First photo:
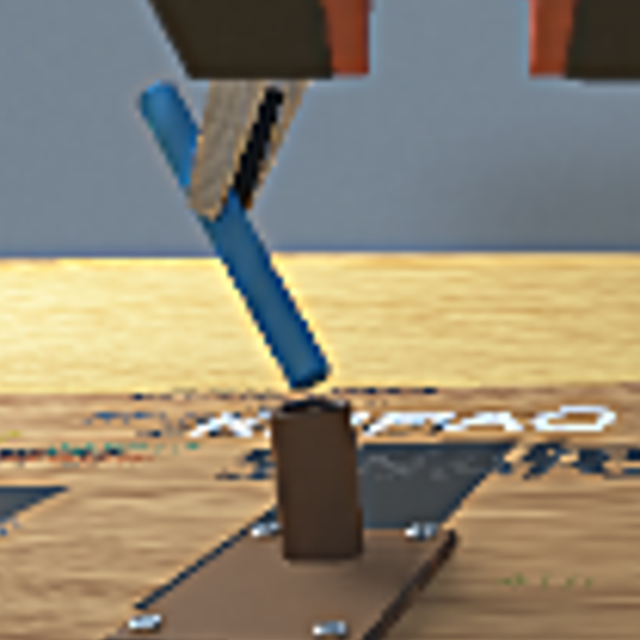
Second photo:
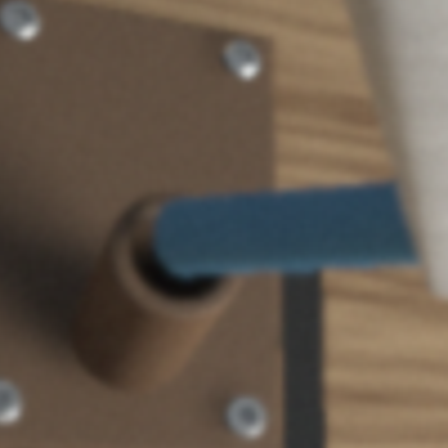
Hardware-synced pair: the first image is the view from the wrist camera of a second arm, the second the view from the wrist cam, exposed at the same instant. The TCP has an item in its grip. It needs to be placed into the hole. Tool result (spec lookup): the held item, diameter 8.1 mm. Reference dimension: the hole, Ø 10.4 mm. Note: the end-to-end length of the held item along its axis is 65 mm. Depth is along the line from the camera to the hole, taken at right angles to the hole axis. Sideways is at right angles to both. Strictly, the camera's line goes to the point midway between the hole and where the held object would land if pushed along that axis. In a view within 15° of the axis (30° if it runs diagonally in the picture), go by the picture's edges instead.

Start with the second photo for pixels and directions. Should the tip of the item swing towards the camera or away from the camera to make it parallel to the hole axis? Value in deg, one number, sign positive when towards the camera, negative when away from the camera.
0
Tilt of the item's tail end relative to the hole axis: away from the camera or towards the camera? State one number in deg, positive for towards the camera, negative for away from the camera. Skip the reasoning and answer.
0
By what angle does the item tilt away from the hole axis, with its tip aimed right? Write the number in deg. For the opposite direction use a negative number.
-35
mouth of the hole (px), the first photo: (310, 404)
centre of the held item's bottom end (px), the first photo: (313, 382)
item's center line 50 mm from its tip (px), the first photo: (188, 155)
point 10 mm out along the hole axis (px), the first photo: (305, 348)
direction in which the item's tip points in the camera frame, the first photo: [0.49, 0.83, -0.25]
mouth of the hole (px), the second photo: (178, 252)
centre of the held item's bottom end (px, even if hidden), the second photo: (177, 236)
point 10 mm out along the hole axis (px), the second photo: (200, 214)
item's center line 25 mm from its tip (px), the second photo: (359, 225)
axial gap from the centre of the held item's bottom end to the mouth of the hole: 3.9 mm
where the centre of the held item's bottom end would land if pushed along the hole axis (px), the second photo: (169, 251)
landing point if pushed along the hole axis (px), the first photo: (315, 404)
